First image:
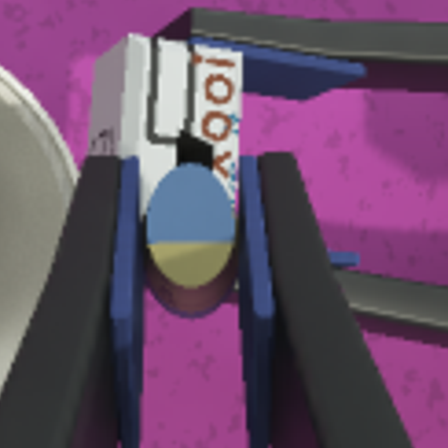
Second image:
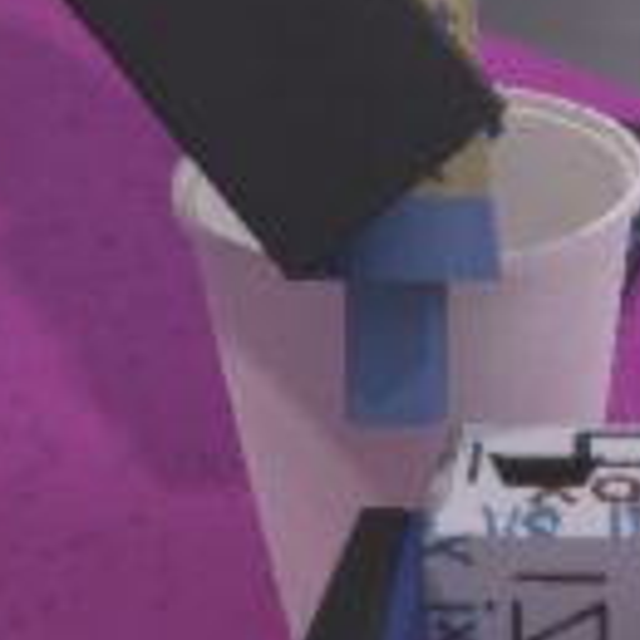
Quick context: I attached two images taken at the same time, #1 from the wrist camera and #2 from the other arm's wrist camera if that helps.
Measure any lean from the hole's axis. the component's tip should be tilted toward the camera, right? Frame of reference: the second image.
no
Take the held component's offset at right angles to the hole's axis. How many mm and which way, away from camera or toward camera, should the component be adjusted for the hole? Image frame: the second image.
2.5 mm toward the camera.
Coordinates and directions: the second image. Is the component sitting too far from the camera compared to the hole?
Yes
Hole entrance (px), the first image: (194, 166)
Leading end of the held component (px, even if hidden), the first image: (190, 253)
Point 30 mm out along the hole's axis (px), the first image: (277, 134)
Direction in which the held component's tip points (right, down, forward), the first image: [-0.01, 0.30, 0.95]
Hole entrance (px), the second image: (545, 470)
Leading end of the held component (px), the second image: (394, 423)
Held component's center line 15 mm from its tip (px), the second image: (393, 259)
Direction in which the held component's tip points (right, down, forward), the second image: [0.00, 1.00, 0.02]
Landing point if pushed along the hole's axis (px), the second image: (396, 461)
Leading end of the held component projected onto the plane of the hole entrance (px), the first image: (181, 255)
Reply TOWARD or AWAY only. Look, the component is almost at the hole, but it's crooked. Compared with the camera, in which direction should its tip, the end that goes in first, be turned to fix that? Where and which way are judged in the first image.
TOWARD
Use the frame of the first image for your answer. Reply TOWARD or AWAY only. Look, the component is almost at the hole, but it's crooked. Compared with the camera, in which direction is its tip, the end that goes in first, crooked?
AWAY
